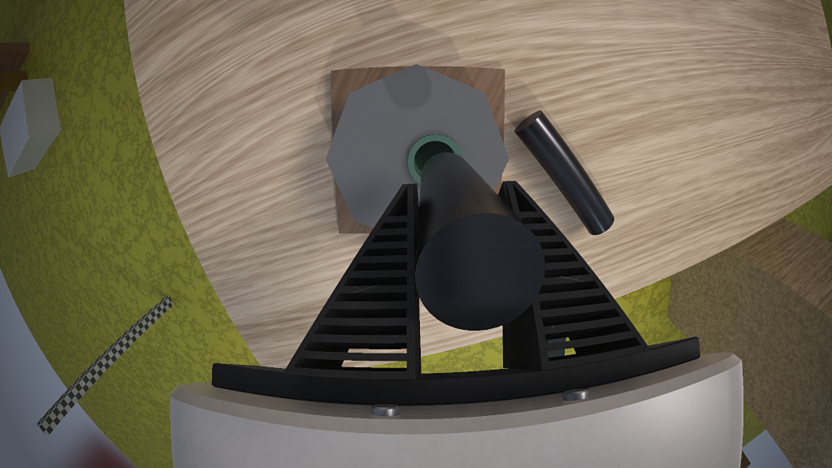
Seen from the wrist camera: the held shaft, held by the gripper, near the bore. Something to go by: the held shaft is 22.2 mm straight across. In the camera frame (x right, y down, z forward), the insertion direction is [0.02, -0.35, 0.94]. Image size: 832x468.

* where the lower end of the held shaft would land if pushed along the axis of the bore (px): (442, 166)
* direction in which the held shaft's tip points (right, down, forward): [0.02, -0.35, 0.94]
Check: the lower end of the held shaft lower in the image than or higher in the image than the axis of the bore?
lower
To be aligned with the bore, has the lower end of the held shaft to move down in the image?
no
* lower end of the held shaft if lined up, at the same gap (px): (438, 172)
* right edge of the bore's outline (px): (456, 162)
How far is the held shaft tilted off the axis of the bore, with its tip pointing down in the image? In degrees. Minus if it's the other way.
0
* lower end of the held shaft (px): (446, 177)
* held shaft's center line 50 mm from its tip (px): (458, 209)
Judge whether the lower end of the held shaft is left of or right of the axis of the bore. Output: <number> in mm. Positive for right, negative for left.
3.6
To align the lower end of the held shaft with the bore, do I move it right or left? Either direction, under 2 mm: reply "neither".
left
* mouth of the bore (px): (435, 162)
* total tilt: 0°
